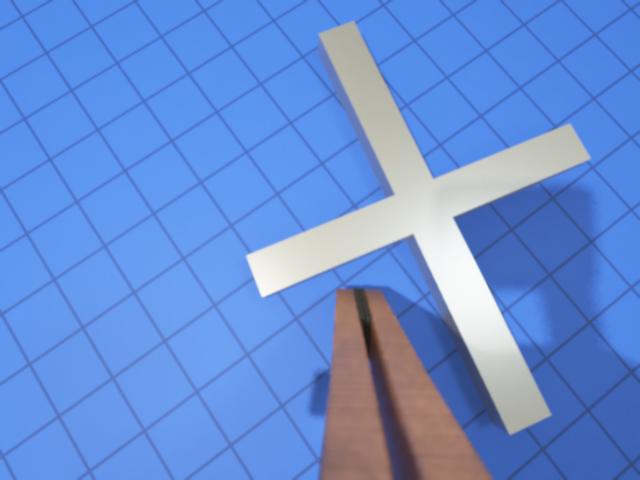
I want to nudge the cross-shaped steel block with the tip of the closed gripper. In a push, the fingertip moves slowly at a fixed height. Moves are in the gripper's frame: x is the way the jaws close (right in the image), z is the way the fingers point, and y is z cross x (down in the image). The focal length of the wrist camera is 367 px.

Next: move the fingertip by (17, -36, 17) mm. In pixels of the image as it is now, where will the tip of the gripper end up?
(403, 201)

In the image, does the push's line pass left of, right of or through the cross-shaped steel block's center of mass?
Left of it

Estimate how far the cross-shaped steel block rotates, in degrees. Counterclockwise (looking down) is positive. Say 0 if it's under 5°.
-13

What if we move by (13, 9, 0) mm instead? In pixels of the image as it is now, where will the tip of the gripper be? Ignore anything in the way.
(392, 330)
